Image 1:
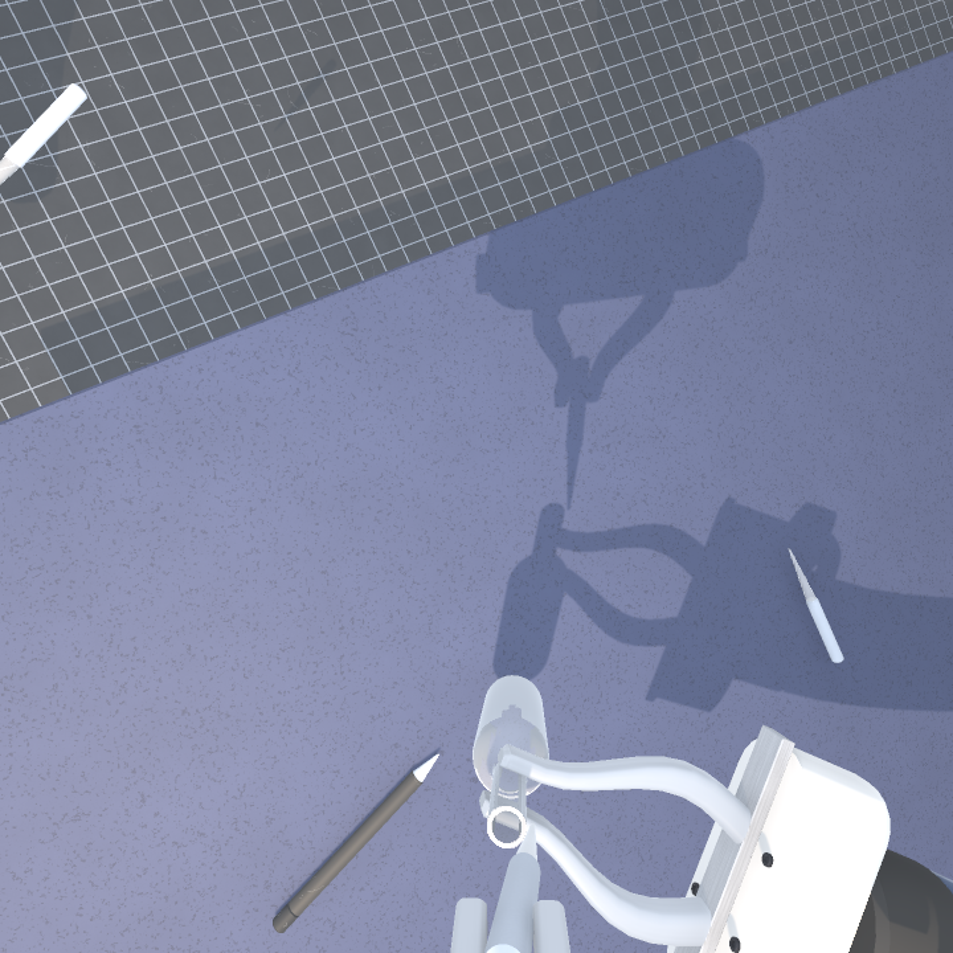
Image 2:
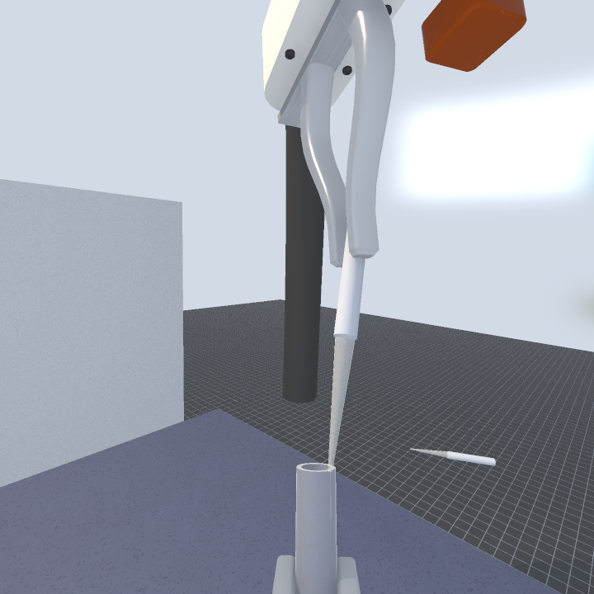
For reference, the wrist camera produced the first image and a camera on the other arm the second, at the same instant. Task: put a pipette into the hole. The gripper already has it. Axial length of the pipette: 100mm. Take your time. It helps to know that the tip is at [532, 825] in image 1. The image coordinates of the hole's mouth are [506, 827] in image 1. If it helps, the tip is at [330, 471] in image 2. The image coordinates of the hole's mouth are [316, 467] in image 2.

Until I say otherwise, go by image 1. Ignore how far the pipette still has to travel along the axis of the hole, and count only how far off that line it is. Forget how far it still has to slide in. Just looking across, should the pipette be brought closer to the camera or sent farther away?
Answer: farther away
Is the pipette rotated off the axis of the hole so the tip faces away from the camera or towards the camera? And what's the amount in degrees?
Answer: Away, 10.5°
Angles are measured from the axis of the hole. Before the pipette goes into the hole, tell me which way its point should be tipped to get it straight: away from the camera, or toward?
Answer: Toward
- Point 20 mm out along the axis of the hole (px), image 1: [505, 858]
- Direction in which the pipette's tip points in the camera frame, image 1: [0.15, 0.30, 0.94]
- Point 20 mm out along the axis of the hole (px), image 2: [315, 406]
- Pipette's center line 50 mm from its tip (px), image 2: [346, 326]
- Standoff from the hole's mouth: 0.3 mm
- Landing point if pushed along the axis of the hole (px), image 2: [330, 472]
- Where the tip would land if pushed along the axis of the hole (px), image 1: [532, 825]
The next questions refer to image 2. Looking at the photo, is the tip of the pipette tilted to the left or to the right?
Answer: To the left.
